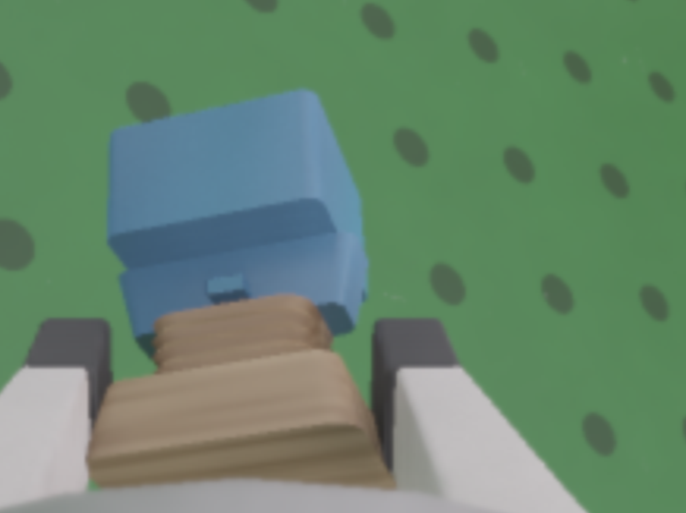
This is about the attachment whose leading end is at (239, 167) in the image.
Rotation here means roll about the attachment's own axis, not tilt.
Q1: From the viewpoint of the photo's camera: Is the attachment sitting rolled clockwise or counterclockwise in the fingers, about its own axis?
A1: Counterclockwise
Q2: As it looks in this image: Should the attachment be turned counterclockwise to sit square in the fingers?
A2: No
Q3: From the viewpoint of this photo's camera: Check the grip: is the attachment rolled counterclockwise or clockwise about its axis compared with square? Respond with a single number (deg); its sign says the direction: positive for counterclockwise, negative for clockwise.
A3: +17
